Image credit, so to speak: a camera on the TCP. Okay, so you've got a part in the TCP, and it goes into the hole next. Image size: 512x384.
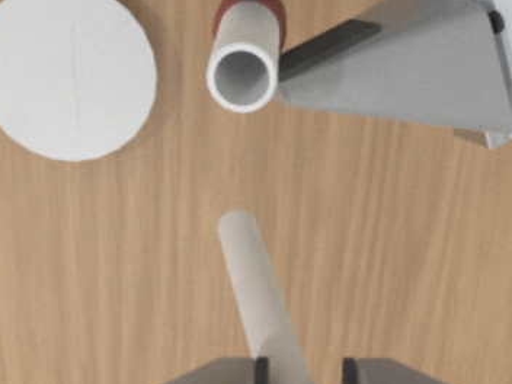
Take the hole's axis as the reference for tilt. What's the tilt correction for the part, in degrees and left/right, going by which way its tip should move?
11° right
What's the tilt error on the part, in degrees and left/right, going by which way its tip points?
11° left
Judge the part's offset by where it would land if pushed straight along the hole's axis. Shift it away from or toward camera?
Toward
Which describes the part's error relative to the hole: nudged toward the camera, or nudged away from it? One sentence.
It's nudged away from the camera.
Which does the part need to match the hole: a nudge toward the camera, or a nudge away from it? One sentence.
It needs a nudge toward the camera.
